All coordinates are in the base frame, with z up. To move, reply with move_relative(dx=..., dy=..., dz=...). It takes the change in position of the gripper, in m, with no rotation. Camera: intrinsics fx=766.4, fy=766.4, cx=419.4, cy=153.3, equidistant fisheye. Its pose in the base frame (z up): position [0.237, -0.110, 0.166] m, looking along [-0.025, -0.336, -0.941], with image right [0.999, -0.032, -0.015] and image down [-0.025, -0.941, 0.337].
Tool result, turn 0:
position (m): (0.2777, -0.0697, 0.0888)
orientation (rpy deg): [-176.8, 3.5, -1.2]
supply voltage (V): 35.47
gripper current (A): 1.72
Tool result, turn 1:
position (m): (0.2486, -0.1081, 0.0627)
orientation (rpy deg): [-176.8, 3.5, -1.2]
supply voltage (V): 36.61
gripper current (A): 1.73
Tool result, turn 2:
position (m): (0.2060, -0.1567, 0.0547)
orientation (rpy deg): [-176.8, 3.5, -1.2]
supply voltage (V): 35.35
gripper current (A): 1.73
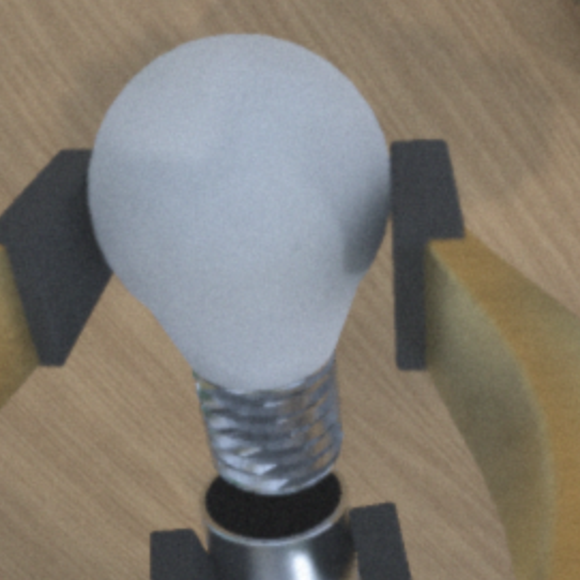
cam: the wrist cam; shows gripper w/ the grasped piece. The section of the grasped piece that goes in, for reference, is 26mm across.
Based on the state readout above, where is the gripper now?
(0.2060, -0.1567, 0.0547)
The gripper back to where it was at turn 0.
move_relative(dx=0.0717, dy=0.0870, dz=0.0341)
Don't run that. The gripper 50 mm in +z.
move_relative(dx=0.0000, dy=0.0000, dz=0.0500)
